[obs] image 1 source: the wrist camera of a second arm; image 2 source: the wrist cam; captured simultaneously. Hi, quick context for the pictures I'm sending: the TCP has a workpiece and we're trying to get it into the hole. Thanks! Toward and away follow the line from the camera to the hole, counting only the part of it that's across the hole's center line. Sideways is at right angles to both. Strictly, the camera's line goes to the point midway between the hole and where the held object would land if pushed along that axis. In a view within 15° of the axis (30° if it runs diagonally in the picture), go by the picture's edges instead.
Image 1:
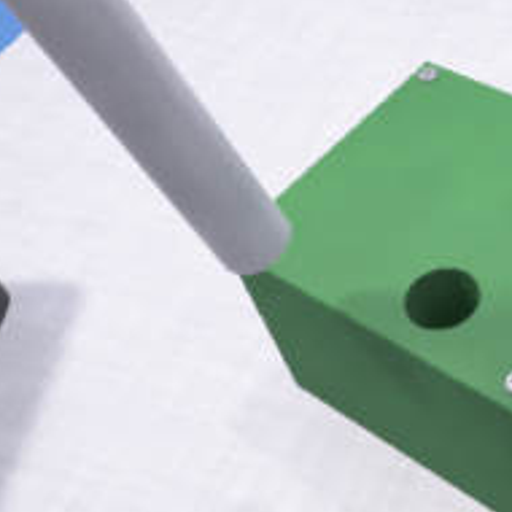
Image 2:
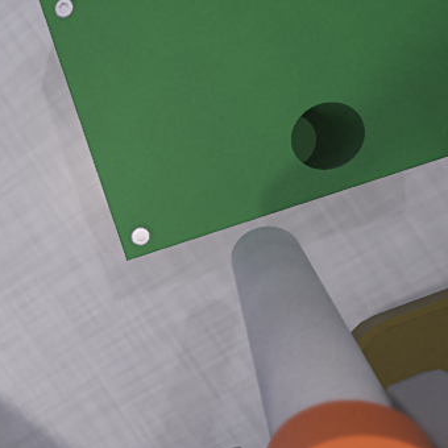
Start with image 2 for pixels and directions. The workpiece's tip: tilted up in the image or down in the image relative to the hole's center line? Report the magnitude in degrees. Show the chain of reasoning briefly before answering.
Tip at (265, 256)
50 mm back along its center line: (292, 327)
If it were straight, that would be at (318, 288)
The difference has a component of 40.4 px down in the image
At about 5.56 px/mm, that's 40.4 / 5.56 = 7.3 mm
Its tail end leans asin(7.3 / 50) = 8° that way, so its tip points up in the image
Final answer: 8 degrees up
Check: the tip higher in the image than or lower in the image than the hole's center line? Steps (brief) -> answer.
Tip at (265, 256), hole at (327, 136)
Gap along the axis ≈ 24.2 mm
Pushed straight in, it lands at (248, 246)
Its miss has a component of 111.4 px down in the image
Scale that way ≈ 3.9 px/mm
Offset = 111.4 / 3.9 = 28.6 mm
Final answer: Lower
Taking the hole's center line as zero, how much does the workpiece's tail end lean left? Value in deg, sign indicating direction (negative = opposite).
4
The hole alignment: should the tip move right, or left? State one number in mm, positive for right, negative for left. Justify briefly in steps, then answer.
Tip at (265, 256), hole at (327, 136)
Gap along the axis ≈ 24.2 mm
Pushed straight in, it lands at (248, 246)
Its miss has a component of 67.9 px left
Scale that way ≈ 4.22 px/mm
Offset = 67.9 / 4.22 = 16.1 mm
Final answer: 16.1
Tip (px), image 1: (258, 246)
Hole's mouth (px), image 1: (442, 298)
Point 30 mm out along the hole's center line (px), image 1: (413, 205)
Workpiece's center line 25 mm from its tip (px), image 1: (194, 164)
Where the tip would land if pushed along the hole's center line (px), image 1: (293, 318)
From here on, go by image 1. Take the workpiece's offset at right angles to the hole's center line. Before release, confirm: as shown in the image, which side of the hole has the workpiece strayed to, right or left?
Left
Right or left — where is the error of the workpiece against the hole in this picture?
Left
